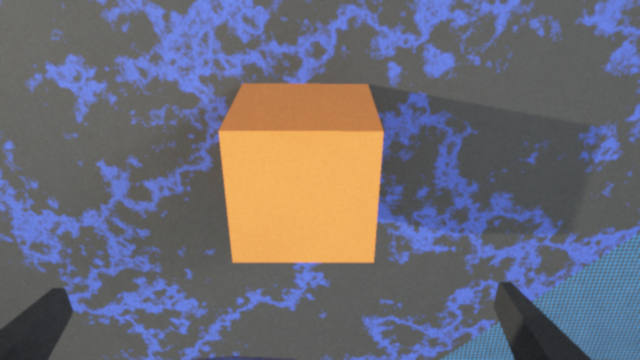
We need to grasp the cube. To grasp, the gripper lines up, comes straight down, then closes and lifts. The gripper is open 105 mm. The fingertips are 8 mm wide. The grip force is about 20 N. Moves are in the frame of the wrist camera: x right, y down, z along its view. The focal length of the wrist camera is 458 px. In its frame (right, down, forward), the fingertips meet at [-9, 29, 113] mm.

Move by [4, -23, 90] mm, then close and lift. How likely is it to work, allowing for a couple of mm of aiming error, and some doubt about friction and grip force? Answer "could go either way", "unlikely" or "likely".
likely

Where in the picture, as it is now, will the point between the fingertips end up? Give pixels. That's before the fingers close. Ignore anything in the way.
[308, 192]

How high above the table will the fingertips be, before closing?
52 mm

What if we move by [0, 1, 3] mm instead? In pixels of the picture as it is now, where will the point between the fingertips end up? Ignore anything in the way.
[283, 296]

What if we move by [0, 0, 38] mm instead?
[291, 266]

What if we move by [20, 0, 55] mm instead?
[350, 258]

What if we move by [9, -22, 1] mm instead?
[317, 208]

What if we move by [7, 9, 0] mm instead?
[309, 332]
